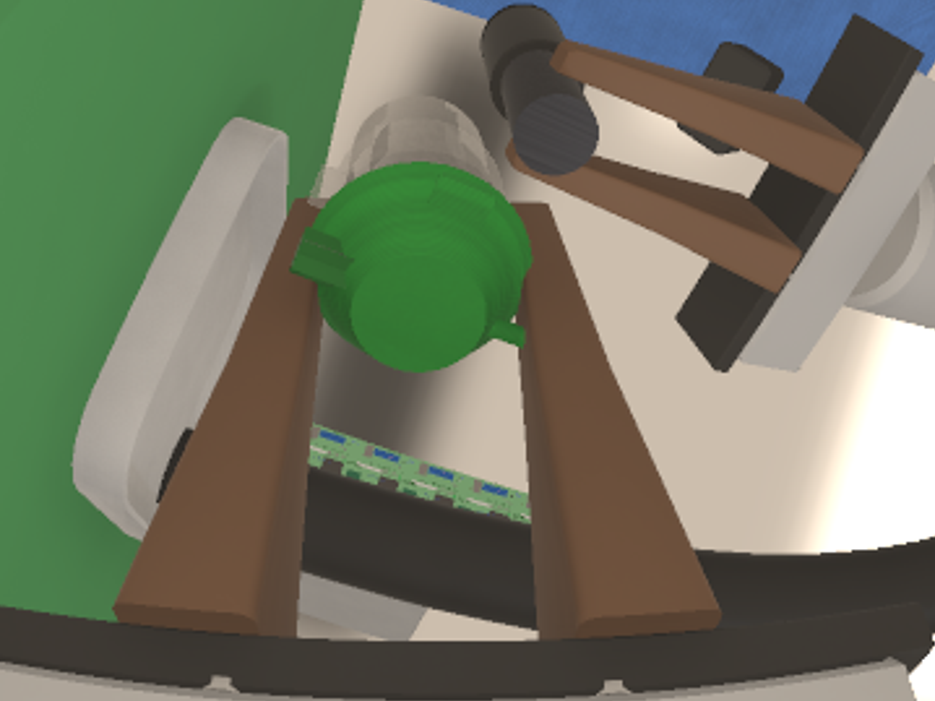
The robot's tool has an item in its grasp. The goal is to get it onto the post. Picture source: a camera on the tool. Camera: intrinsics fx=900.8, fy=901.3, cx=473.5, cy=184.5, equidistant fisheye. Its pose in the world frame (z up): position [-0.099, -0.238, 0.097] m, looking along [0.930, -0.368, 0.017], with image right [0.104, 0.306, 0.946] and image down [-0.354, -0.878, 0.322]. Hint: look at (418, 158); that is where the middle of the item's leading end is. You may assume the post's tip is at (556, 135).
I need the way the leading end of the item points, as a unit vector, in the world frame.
[0.99, -0.02, -0.16]

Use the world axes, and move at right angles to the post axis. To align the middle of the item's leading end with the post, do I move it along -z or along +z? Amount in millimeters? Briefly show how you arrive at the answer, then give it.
Move right ≈ 26.5 mm, along [0.14, 0.45, 0.88]
Move to the far side ≈ 2.9 mm, along [0.07, -0.89, 0.45]
z: 26.5 × 0.88 + 2.9 × 0.45 = 24.6 mm
Answer: +z, 24.6 mm

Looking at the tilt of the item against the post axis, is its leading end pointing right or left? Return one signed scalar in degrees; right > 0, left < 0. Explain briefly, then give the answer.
Leading end at (418, 158)
50 mm back along its center line: (418, 291)
If it were straight, that would be at (413, 297)
The difference has a component of 5.6 px right
At about 7.41 px/mm, that's 5.6 / 7.41 = 0.8 mm
Its back end leans asin(0.8 / 50) = 1° that way, so its leading end points left
Answer: -1

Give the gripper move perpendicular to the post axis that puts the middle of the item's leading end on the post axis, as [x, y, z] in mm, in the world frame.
[3.9, 9.4, 24.6]

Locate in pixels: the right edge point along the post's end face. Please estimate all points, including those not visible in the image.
(598, 128)

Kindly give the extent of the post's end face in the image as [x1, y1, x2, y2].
[513, 94, 599, 175]

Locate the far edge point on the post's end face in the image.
(561, 175)

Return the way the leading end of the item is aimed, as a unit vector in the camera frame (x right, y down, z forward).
[-0.06, -0.38, 0.92]

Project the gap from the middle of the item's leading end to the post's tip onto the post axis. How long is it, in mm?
7.3 mm

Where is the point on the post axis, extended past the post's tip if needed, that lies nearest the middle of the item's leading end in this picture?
(561, 149)

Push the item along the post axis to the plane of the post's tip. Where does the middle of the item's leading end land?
(418, 144)
